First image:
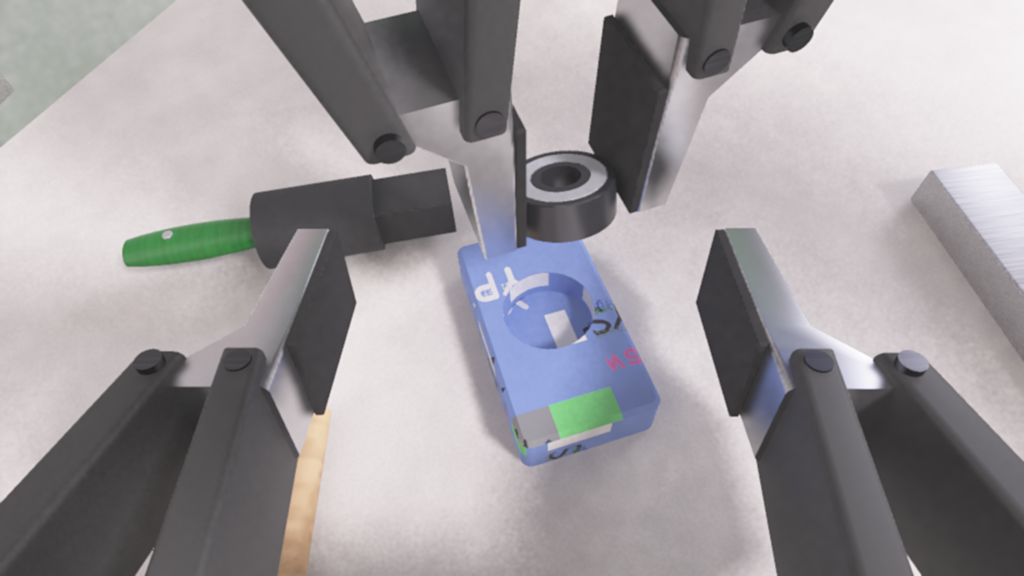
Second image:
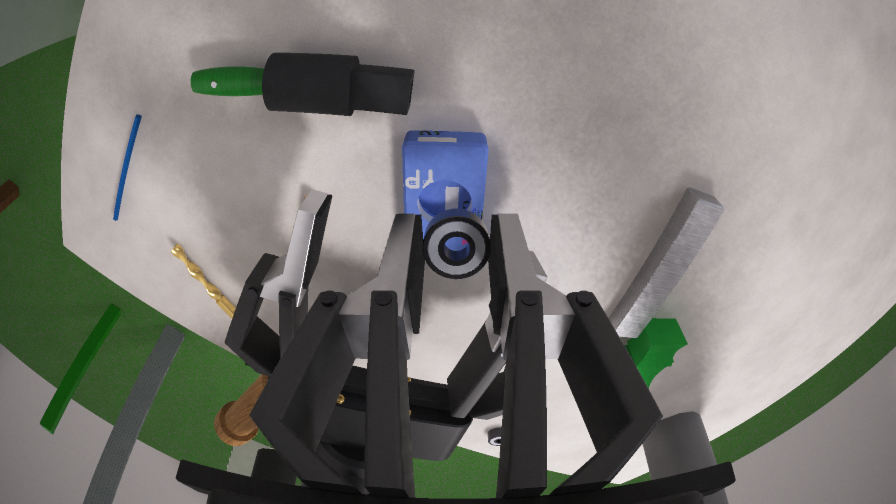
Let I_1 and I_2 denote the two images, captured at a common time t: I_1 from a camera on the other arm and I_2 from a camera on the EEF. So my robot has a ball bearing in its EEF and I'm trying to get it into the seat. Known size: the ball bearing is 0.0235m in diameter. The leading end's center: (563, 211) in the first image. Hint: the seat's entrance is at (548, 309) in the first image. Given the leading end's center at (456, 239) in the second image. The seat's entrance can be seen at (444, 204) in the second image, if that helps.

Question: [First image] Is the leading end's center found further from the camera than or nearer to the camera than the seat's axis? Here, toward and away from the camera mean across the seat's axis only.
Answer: further
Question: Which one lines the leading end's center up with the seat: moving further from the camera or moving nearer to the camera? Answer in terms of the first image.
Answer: nearer
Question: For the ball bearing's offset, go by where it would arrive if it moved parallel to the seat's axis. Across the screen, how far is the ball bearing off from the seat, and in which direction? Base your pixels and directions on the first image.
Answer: 3.0 mm to the right
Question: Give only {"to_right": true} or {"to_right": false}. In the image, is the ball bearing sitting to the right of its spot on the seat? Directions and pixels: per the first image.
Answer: {"to_right": true}
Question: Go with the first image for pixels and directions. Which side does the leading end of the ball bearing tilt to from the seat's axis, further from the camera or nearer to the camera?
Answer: nearer
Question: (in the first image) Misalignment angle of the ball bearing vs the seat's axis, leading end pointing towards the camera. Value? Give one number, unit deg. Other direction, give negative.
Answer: 14
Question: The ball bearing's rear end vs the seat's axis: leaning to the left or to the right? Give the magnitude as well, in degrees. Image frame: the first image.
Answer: 5° left
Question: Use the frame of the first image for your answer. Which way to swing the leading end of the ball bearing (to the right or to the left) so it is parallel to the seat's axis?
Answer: left
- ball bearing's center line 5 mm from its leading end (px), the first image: (561, 191)
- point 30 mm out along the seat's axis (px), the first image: (549, 233)
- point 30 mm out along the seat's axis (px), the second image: (443, 246)
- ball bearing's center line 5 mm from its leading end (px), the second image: (456, 244)
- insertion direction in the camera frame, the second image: [0.01, -0.62, 0.78]
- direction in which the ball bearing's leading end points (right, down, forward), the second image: [0.01, -0.39, 0.92]
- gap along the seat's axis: 31.0 mm
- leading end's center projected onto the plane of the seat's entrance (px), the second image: (456, 196)
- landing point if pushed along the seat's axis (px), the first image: (560, 291)
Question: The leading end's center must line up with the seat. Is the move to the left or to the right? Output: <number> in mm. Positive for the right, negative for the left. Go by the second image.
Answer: -4.8
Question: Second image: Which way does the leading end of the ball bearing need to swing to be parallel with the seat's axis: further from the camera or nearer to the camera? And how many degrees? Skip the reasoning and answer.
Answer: 15° nearer
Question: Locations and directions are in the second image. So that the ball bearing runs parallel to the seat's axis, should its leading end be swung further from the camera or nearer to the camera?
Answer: nearer
